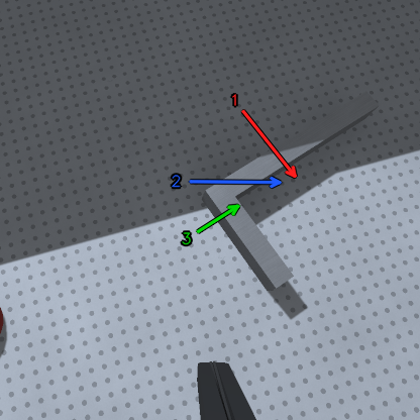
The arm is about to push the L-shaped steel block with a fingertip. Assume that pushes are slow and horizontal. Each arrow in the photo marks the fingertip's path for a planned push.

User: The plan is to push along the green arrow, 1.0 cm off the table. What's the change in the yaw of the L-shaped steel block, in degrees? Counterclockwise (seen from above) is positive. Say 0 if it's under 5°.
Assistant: 0
